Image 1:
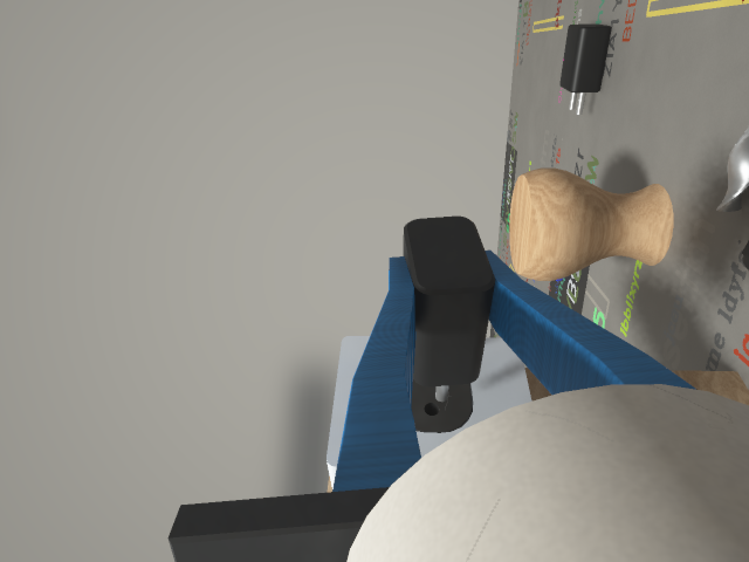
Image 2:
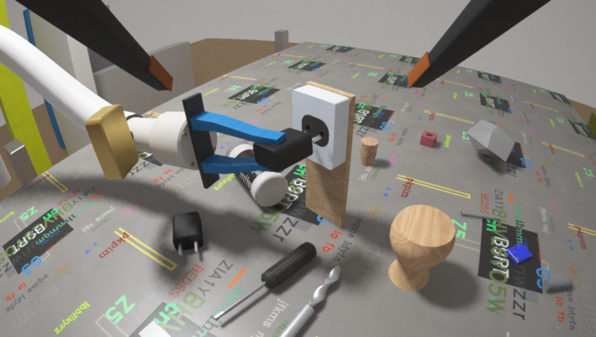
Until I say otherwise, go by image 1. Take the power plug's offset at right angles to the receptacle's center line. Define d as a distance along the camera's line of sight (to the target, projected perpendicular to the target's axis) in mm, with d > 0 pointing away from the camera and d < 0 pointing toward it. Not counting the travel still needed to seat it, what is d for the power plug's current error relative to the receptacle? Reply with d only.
2.0
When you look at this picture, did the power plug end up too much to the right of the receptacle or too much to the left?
right
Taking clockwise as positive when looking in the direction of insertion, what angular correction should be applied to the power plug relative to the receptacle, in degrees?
7°
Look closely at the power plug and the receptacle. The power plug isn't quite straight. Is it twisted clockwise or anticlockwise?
anticlockwise
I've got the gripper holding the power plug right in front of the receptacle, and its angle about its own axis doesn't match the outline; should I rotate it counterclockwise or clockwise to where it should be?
Rotate it 7° clockwise.
